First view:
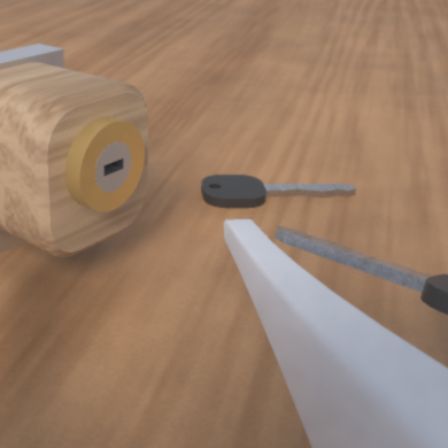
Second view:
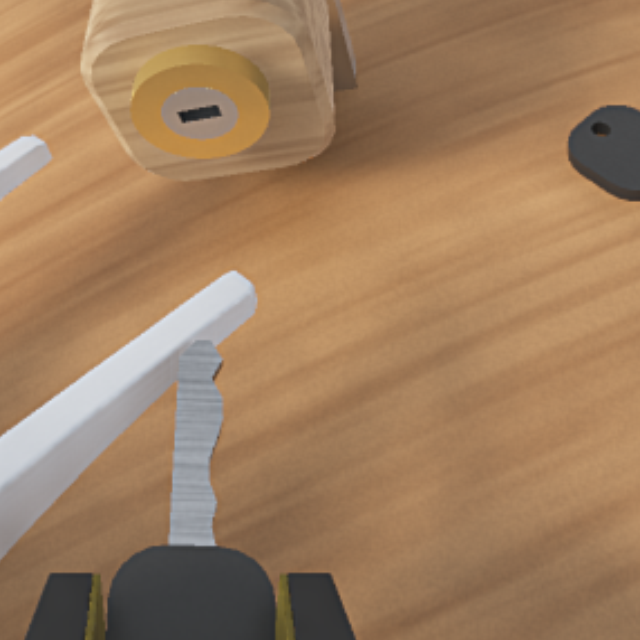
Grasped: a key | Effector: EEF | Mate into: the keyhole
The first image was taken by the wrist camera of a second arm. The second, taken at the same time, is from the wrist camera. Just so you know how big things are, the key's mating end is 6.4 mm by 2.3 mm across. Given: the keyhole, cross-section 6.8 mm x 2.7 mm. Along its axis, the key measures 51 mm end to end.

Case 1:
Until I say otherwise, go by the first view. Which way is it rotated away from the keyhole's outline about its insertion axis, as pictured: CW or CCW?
CW

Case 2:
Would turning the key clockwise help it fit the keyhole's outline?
No.

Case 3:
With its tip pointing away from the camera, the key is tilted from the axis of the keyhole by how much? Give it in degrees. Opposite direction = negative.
-1

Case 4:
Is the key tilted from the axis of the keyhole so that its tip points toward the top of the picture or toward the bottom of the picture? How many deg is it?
0 deg

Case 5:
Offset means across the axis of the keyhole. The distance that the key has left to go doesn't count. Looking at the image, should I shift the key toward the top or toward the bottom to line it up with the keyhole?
Shift it toward the top of the image.

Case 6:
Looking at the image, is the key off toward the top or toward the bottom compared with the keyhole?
It's off toward the bottom of the image.

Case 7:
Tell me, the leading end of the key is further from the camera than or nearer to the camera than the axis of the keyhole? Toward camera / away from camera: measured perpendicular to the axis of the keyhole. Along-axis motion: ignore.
further

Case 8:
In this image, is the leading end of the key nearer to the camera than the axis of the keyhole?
no
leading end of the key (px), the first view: [278, 231]
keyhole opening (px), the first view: [113, 167]
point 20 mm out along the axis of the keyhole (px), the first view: [180, 190]
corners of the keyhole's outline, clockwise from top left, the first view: [103, 165], [123, 157], [123, 168], [103, 176]
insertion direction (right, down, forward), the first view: [-0.71, -0.28, 0.65]
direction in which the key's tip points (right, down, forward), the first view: [-0.71, -0.27, 0.64]
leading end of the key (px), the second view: [203, 344]
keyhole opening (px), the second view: [199, 113]
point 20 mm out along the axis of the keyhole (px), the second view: [193, 204]
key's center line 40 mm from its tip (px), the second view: [190, 627]
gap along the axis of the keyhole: 43.6 mm
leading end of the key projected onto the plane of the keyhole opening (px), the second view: [215, 122]
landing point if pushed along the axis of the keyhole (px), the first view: [119, 175]
